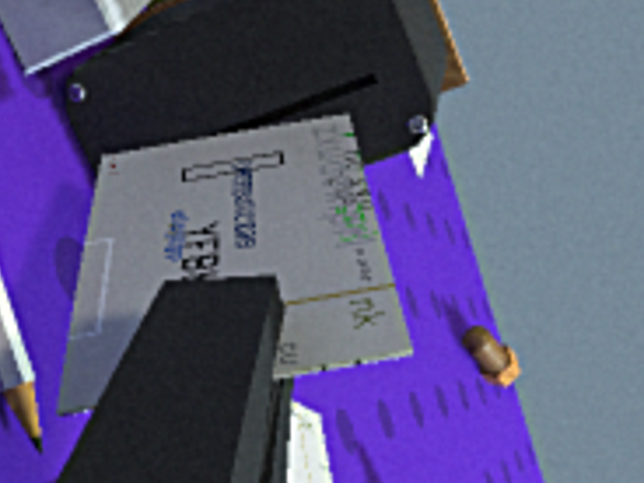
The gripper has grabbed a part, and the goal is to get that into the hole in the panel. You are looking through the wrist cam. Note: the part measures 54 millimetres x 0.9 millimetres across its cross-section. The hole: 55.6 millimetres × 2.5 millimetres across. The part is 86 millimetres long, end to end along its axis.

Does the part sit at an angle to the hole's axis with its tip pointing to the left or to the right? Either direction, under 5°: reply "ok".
left
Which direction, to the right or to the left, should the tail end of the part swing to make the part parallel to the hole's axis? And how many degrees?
left, 13°
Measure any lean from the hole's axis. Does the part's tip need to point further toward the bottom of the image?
Yes
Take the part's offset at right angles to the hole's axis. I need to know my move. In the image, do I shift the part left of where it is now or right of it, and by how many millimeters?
Right of it, 6.1 mm
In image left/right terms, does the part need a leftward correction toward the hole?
No
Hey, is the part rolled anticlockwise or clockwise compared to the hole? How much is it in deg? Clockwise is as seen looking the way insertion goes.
clockwise, 16°
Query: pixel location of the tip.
(224, 135)
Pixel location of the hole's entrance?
(259, 121)
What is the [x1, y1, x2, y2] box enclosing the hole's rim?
[149, 72, 378, 168]
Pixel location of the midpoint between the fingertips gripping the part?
(232, 316)
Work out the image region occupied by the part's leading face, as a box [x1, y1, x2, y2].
[108, 114, 342, 158]
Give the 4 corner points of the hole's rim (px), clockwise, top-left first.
(149, 158), (374, 72), (378, 83), (154, 168)
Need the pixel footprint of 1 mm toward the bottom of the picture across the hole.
4.4
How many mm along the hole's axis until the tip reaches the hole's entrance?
7.8 mm
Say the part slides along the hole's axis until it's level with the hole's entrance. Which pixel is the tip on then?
(233, 124)
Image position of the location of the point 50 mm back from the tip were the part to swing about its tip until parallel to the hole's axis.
(156, 227)
